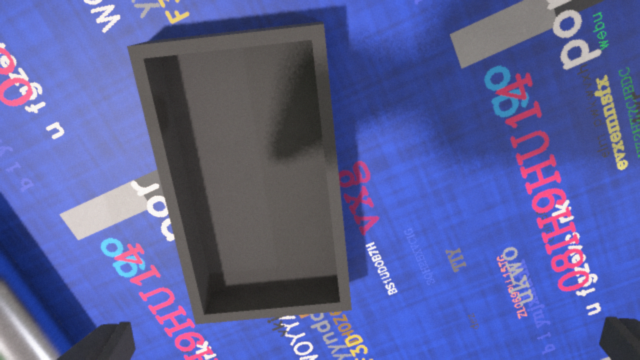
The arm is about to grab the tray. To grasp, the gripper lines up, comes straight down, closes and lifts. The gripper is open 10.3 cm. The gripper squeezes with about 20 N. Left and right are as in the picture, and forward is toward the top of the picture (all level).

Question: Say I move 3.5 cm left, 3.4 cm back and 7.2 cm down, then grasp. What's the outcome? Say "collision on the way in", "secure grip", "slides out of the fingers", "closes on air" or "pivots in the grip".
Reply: secure grip

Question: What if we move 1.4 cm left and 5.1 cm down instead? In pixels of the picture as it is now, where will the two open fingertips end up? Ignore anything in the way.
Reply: (149, 228) and (469, 225)

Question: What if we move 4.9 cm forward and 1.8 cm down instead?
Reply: (132, 98) and (602, 92)
